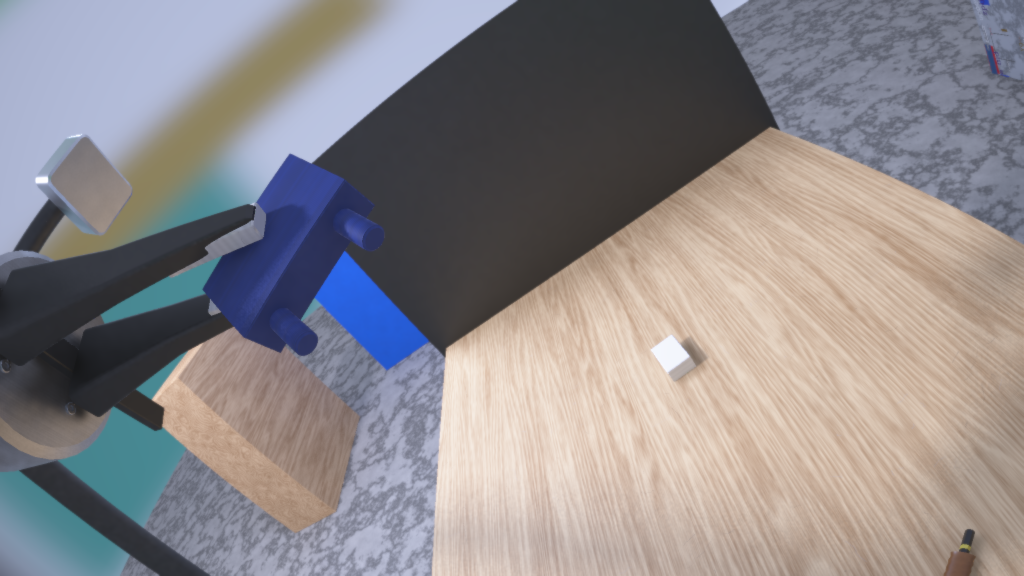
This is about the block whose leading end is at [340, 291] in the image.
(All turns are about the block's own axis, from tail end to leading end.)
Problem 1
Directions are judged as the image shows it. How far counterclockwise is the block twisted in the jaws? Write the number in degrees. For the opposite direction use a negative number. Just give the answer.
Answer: 15
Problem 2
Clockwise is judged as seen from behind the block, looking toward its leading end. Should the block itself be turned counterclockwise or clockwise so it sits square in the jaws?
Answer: Counterclockwise
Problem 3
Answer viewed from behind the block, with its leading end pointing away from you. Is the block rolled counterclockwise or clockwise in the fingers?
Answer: Clockwise
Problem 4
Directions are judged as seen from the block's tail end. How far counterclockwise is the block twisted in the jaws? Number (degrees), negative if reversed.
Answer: -15
